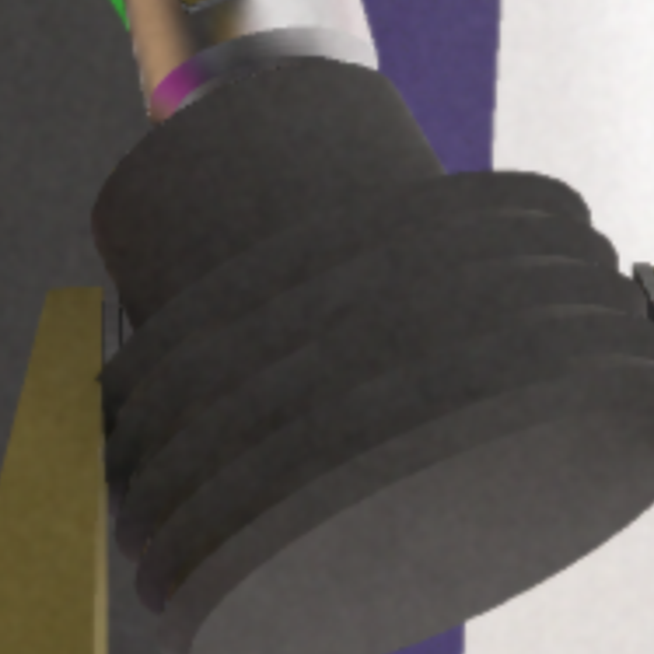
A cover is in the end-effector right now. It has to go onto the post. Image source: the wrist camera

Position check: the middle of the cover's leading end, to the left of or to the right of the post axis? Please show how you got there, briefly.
Leading end at [246, 172], post at [266, 108]
Gap along the axis ≈ 6.5 mm
Pushed straight on, it lands at [233, 116]
Its miss has a component of 34.5 px to the left
Scale that way ≈ 9.93 px/mm
Offset = 34.5 / 9.93 = 3.5 mm
Answer: left

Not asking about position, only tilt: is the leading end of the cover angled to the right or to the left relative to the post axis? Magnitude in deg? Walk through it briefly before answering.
Leading end at [246, 172]
30 mm back along its center line: [378, 427]
If it were straight, that would be at [315, 456]
The difference has a component of 68.1 px to the right
At about 11.0 px/mm, that's 68.1 / 11.0 = 6.2 mm
Its rear end leans asin(6.2 / 30) = 12° that way, so its leading end points to the left
Answer: left, 12°

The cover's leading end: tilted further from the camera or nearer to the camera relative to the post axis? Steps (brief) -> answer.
If it were straight, the cover would be seen about 64° from end-on
It's seen about 61° from end-on
Its rear end leans 64 - 61 = 3° nearer to the camera, so its leading end points further from the camera
Answer: further
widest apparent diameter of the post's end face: 197 px
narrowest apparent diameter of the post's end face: 91 px
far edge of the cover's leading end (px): [268, 246]
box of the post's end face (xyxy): [170, 55, 362, 156]
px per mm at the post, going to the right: 10.0
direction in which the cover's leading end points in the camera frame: [-0.34, -0.79, 0.51]
